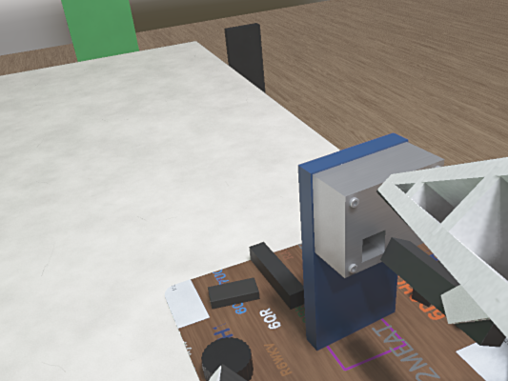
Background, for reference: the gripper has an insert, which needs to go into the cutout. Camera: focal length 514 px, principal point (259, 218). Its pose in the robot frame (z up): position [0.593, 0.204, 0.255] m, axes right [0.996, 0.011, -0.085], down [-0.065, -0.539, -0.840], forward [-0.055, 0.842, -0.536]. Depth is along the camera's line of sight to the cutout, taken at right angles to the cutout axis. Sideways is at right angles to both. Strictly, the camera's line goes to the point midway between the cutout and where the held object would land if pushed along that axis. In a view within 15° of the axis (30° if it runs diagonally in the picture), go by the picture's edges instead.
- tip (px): (394, 250)
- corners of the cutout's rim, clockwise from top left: (362, 239), (385, 229), (384, 252), (361, 262)
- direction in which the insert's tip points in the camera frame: [-0.39, -0.44, 0.81]
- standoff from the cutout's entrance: 1.07 cm
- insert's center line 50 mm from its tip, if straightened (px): (459, 296)
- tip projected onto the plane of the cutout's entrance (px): (383, 241)

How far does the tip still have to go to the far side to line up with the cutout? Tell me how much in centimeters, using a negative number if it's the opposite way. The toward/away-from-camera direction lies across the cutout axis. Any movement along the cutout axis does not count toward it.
-0.47

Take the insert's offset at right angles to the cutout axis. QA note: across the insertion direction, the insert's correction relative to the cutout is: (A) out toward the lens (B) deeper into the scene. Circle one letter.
A

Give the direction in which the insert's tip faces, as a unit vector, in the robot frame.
[-0.41, 0.91, -0.03]

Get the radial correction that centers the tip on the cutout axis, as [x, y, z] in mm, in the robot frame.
[-6.4, -3.6, -0.3]

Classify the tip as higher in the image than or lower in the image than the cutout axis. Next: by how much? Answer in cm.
higher, 0.56 cm

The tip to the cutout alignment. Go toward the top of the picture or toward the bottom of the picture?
down

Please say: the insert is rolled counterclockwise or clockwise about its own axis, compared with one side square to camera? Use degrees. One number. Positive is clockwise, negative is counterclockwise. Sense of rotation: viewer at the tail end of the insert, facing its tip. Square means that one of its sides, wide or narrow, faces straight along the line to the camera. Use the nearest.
-19

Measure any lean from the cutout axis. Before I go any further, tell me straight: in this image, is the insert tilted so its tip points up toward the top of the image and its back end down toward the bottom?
Yes

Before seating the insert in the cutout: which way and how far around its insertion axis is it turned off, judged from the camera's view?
clockwise 29°

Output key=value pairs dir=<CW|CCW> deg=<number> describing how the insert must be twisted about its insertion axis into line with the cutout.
dir=CCW deg=29

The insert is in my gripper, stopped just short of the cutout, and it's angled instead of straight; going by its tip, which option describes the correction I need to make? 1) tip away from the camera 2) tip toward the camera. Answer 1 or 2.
2

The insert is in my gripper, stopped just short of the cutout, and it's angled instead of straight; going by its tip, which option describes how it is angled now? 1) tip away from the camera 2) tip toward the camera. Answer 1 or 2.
1
